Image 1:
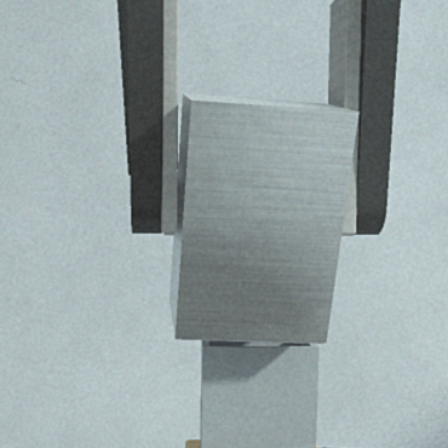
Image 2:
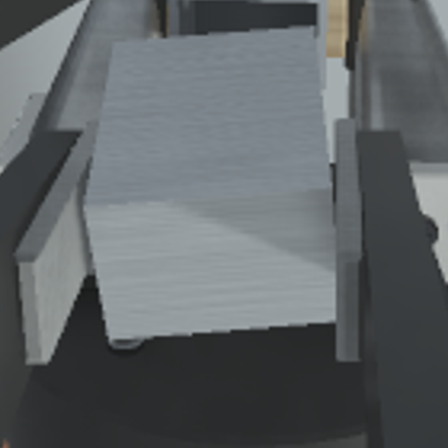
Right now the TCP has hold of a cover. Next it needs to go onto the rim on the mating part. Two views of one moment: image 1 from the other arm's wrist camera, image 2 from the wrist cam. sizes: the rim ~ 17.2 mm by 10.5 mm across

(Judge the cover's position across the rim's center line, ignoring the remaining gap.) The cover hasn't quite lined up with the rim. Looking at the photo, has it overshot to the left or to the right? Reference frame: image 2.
It has overshot to the left.
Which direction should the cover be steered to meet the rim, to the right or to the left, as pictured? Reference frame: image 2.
It should be steered to the right.
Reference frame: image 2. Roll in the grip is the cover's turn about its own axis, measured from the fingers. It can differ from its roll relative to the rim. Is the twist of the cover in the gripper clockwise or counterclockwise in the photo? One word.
counterclockwise
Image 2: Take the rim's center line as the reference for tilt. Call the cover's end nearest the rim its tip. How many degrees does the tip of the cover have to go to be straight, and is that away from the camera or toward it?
9°, away from the camera
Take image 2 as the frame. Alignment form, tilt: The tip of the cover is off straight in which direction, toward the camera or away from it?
The tip is off straight by 9° toward the camera.
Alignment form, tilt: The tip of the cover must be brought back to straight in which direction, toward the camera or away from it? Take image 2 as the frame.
The tip must be brought back 9° away from the camera.
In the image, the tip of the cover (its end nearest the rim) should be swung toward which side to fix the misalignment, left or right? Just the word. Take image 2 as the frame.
right
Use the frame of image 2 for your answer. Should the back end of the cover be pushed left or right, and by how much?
Left, 6°
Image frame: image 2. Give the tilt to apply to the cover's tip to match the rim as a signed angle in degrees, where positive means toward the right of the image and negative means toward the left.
+6°
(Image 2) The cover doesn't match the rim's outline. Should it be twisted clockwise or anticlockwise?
clockwise
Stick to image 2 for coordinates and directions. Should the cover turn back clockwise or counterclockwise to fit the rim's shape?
clockwise
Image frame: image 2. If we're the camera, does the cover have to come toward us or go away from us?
toward us
